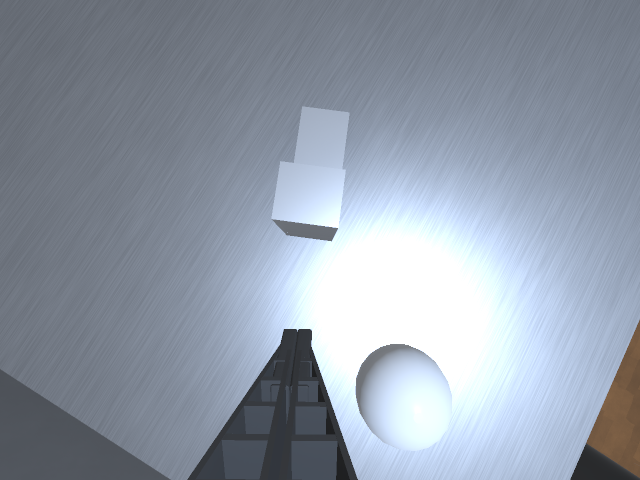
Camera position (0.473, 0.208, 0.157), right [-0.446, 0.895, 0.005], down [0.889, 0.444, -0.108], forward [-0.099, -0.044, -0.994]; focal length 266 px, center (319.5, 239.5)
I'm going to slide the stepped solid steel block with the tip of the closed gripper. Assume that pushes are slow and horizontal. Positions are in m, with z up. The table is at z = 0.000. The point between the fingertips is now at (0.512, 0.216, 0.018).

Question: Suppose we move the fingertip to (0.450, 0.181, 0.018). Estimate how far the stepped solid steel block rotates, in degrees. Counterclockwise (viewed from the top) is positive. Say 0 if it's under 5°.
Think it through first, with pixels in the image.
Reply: The push goes from (297, 345) to (292, 206).
In the image, it goes mostly up.
The center of mass is at (314, 187).
The push's line passes left of the center of mass.
Pushing up, left of the center of mass, turns it clockwise.
Answer: -10
